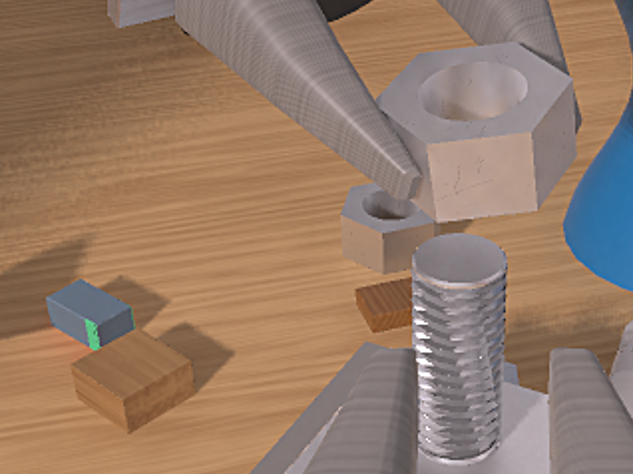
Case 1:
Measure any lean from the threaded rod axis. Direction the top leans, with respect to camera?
Toward the camera.

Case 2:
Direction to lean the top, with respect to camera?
Away from the camera.

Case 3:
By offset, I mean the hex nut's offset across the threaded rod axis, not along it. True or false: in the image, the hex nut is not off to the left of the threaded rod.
True

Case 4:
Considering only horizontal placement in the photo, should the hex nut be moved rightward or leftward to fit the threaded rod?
It should be moved leftward.

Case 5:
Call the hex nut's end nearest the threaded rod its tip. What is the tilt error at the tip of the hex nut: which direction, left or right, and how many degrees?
Right, 7°

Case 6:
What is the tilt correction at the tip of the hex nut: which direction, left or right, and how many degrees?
Left, 7°

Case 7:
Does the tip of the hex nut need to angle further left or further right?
Further left
